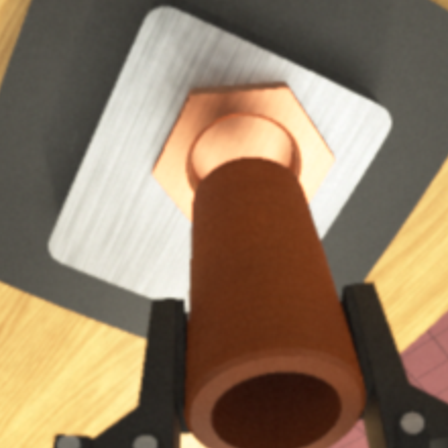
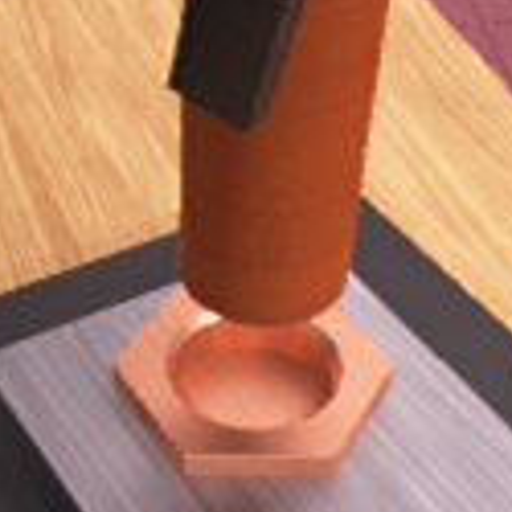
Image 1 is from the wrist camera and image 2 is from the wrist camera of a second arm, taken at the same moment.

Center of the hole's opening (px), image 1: (244, 167)
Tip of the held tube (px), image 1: (249, 208)
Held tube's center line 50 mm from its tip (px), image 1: (263, 307)
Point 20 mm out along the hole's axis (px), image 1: (248, 194)
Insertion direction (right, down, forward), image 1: [0.03, -0.37, 0.93]
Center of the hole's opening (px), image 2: (254, 363)
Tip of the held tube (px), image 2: (263, 269)
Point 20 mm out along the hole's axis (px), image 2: (259, 300)
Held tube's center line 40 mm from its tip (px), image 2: (276, 109)
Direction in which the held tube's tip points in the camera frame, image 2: [-0.02, 0.64, 0.77]
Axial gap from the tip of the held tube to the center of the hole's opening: 29 mm
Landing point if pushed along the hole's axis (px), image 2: (254, 364)
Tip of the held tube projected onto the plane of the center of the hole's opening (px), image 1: (243, 168)
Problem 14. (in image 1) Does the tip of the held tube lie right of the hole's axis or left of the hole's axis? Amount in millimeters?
0 mm
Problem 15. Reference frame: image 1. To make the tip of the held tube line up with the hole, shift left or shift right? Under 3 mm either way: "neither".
neither
